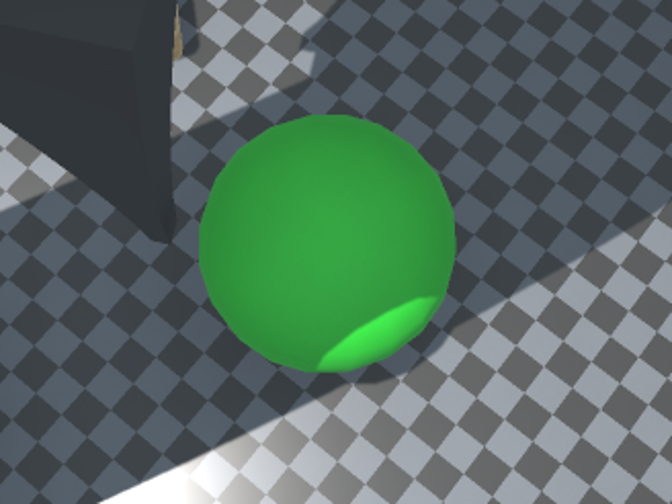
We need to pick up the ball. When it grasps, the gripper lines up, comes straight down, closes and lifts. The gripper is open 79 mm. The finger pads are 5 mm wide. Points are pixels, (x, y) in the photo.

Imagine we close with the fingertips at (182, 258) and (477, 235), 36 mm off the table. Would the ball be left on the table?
No
